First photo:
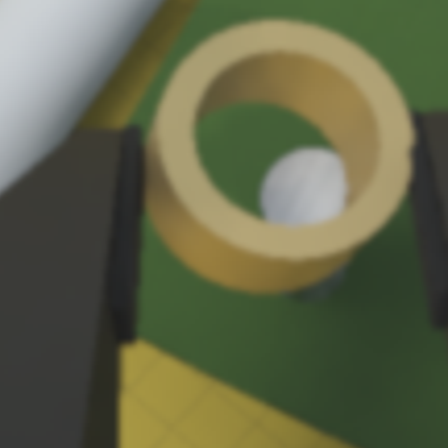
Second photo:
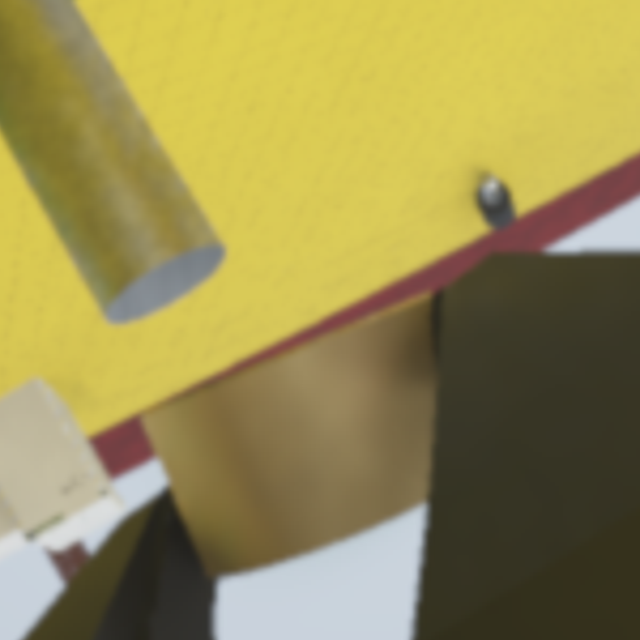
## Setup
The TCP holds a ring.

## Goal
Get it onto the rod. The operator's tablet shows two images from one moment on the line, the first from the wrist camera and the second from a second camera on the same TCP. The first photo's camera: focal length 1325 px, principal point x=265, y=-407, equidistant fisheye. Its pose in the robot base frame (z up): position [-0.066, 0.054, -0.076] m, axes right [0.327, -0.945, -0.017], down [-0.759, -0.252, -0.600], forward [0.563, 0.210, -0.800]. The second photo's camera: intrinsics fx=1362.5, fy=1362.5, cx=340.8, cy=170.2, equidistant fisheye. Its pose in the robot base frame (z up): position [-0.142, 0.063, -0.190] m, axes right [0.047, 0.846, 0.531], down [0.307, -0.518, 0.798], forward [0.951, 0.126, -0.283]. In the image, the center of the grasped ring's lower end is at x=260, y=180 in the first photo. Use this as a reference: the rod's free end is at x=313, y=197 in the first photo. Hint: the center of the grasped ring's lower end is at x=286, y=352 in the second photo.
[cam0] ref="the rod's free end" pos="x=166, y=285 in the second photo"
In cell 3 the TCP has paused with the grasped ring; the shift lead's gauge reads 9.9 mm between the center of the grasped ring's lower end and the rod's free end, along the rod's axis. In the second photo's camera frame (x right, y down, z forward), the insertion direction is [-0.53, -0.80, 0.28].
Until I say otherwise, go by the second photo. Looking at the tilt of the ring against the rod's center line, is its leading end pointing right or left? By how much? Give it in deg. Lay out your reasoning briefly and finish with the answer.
Leading end at x=286, y=352
10 mm back along its center line: x=338, y=475
If it were straight, that would be at x=357, y=465
The difference has a component of 21.4 px left
At about 13.46 px/mm, that's 21.4 / 13.46 = 1.6 mm
Its rear end leans asin(1.6 / 10) = 9° that way, so its leading end points right
Answer: Right, 9 deg
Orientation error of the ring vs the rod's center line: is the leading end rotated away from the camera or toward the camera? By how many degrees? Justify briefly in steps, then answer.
If it were straight, the ring would be seen about 79° from end-on
It's seen about 90° from end-on
Its rear end leans 90 - 79 = 11° away from the camera, so its leading end points toward the camera
Answer: Toward, 11 deg
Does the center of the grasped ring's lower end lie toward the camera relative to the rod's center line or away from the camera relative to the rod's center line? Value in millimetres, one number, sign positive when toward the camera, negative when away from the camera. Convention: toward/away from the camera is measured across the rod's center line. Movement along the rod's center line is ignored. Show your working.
Leading end at x=286, y=352, rod at x=166, y=285
Gap along the axis ≈ 9.9 mm
Pushed straight on, it lands at x=219, y=245
Its miss has a component of 6.7 px toward the camera
Scale that way ≈ 3.67 px/mm
Offset = 6.7 / 3.67 = 1.8 mm
Answer: 1.8
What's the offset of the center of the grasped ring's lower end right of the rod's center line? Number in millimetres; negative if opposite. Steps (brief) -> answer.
Leading end at x=286, y=352, rod at x=166, y=285
Gap along the axis ≈ 9.9 mm
Pushed straight on, it lands at x=219, y=245
Its miss has a component of 65.7 px right
Scale that way ≈ 12.91 px/mm
Offset = 65.7 / 12.91 = 5.1 mm
Answer: 5.1
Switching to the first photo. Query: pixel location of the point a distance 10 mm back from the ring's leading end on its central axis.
x=281, y=147
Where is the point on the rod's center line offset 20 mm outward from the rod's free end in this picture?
x=316, y=158
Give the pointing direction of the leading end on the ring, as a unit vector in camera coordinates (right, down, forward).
[-0.20, 0.68, 0.70]
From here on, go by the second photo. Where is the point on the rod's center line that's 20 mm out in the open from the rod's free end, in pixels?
x=301, y=504
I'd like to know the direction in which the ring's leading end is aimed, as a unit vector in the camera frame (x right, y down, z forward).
[-0.39, -0.91, 0.12]
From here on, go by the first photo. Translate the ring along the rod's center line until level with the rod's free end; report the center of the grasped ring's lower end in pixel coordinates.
x=262, y=198
